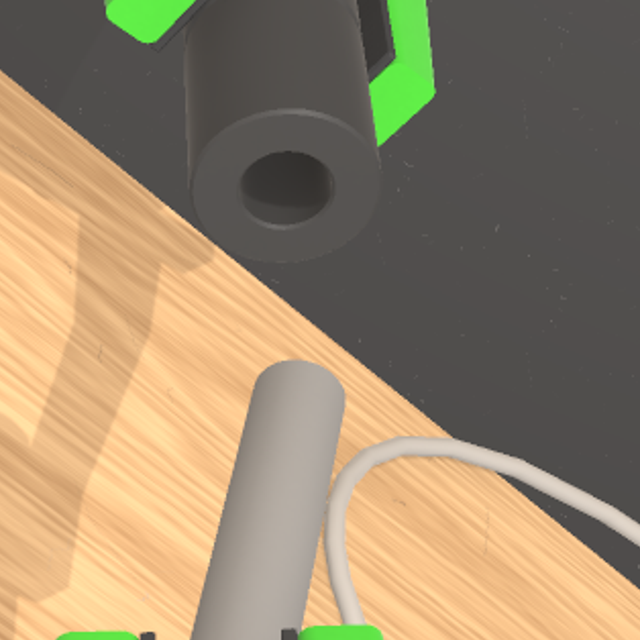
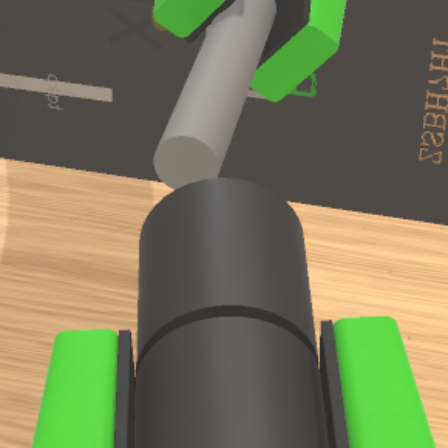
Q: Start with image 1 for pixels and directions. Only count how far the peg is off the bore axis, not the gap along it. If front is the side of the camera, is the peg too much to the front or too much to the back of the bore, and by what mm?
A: Too much to the back, 7 mm.

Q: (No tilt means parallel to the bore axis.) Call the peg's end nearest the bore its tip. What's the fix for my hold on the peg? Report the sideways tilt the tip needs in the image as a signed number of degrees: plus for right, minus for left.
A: -11°

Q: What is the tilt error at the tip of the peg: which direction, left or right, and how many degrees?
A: Right, 11°

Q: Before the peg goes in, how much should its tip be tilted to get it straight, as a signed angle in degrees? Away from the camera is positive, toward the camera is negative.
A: -6°
